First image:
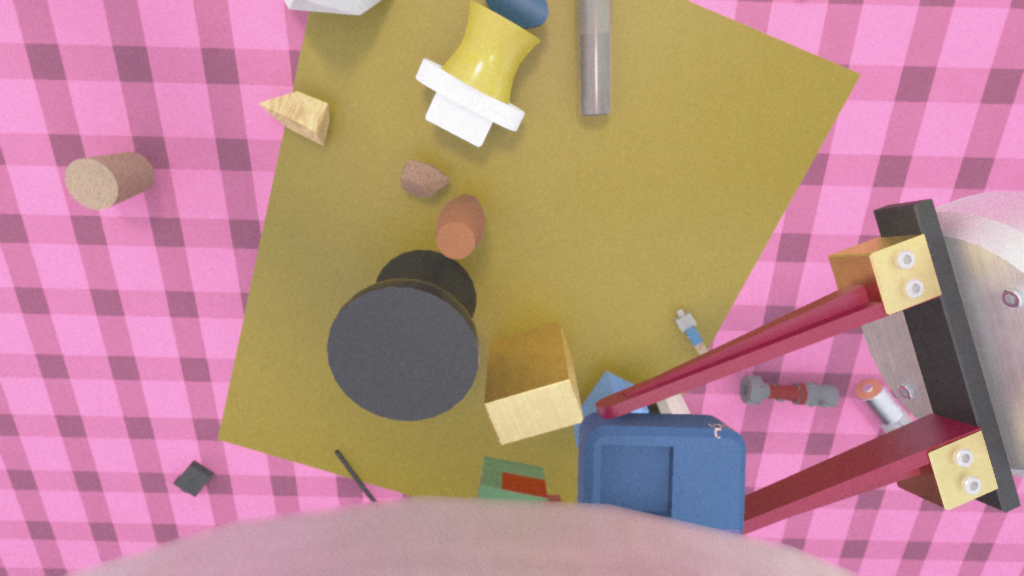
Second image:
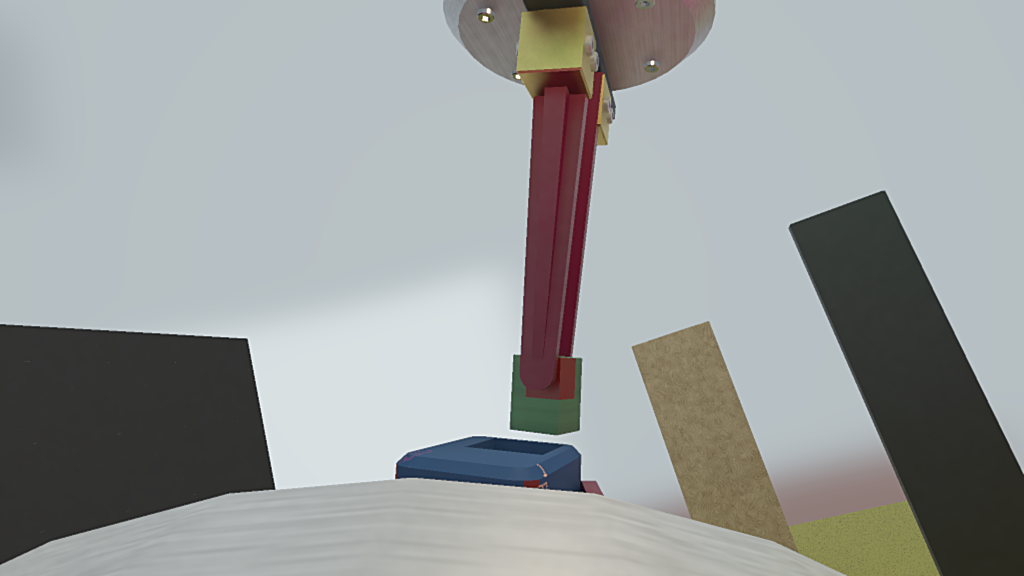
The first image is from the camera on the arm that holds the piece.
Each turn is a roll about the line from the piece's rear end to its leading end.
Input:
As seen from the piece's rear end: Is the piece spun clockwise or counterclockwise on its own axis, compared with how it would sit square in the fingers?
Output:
Clockwise

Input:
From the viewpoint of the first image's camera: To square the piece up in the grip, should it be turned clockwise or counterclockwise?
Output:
Counterclockwise

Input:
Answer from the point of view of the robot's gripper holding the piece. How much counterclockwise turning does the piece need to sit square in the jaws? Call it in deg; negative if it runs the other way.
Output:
13
